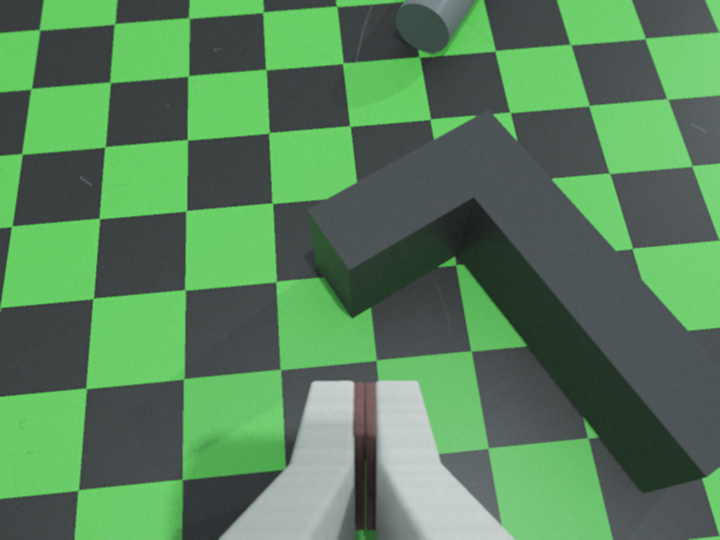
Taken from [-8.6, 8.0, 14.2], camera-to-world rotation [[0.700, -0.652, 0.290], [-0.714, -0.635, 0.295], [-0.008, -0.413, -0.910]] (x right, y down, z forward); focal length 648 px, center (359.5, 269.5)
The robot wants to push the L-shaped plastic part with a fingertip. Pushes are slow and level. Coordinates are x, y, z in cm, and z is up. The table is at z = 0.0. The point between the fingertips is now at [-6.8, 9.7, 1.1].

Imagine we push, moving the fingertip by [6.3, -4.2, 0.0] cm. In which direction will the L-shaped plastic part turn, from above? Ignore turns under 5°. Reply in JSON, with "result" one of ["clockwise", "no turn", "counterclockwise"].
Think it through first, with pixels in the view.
The push goes from [365, 429] to [717, 352].
In the view, it goes mostly right.
The center of mass is at [515, 279]. Projected to the push's height, it's at [512, 284].
The push's line passes below the center of mass.
Pushing right, below the center of mass, turns it counterclockwise.
Answer: {"result": "counterclockwise"}
